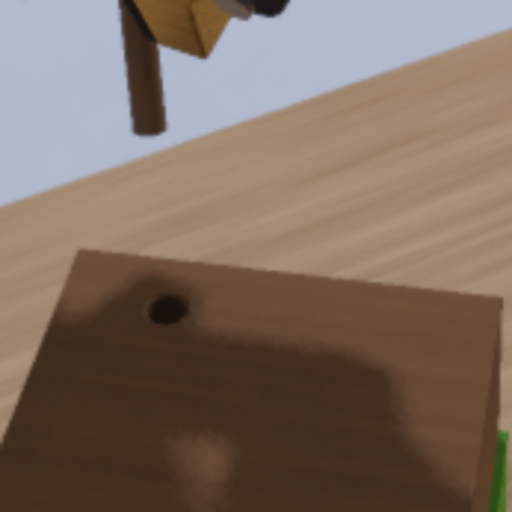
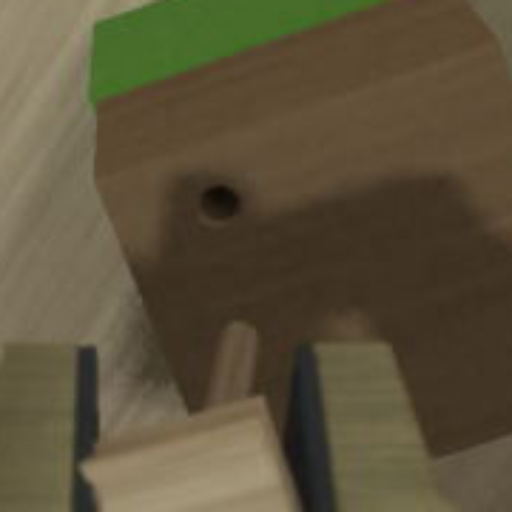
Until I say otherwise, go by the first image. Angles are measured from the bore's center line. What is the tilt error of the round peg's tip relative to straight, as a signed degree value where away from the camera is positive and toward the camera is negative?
-16°
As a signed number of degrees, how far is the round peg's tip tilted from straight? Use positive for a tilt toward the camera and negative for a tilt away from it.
+16°
